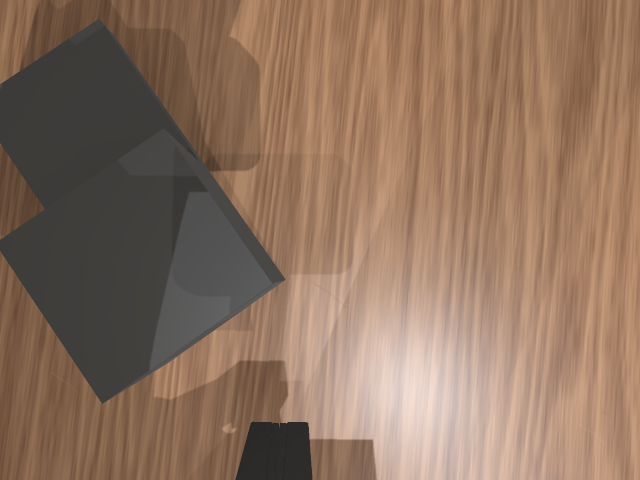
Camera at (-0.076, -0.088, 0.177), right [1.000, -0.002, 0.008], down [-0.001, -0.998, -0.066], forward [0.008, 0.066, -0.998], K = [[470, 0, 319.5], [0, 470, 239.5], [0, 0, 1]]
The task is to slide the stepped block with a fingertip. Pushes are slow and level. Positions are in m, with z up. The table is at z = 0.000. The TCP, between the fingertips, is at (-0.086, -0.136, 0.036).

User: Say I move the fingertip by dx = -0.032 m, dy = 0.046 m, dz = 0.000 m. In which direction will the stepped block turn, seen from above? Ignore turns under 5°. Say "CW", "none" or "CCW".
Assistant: none

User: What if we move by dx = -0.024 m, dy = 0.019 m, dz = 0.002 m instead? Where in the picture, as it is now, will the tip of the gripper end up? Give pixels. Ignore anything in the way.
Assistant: (195, 373)

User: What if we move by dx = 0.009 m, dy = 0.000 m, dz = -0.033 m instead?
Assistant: (311, 405)
